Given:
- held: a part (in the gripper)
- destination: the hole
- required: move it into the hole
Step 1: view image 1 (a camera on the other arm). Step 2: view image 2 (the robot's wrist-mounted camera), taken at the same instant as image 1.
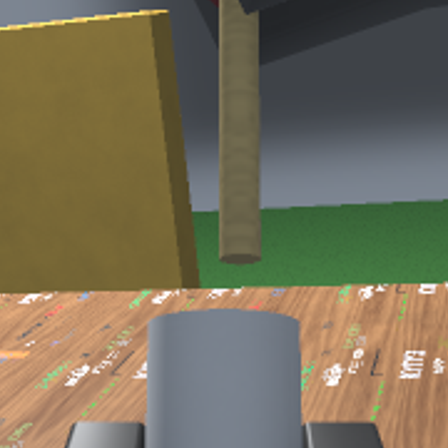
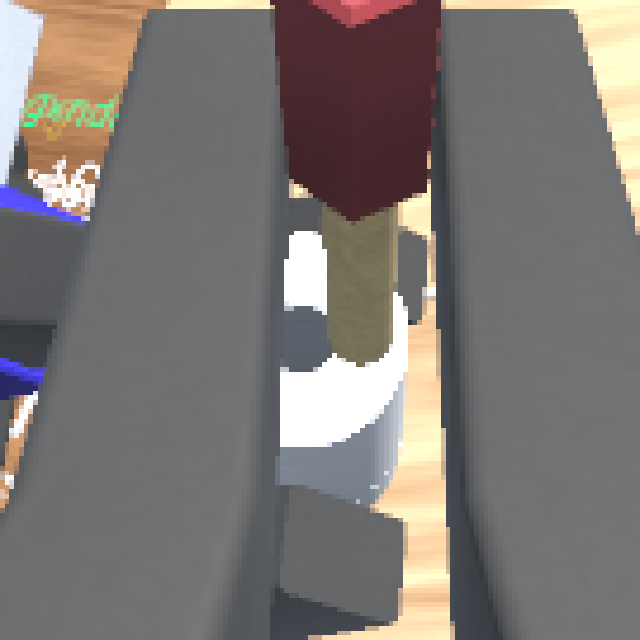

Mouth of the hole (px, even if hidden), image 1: [224, 324]
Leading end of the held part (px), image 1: [240, 259]
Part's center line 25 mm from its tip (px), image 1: [239, 34]
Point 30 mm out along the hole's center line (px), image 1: [224, 36]
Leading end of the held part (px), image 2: [361, 332]
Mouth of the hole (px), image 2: [301, 337]
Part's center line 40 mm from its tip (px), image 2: [360, 57]
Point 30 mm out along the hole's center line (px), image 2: [286, 164]
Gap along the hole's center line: 7.5 mm
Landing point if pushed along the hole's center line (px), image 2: [361, 367]
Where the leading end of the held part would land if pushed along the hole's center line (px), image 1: [240, 332]
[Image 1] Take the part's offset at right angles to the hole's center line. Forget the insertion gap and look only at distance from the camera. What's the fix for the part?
Move it toward the camera.
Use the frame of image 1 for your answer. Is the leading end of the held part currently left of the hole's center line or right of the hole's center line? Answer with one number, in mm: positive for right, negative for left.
+1.6
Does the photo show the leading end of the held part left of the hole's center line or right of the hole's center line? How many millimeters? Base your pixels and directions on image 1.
Right, 1.6 mm
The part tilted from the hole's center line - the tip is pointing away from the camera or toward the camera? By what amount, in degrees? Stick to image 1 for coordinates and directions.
0°
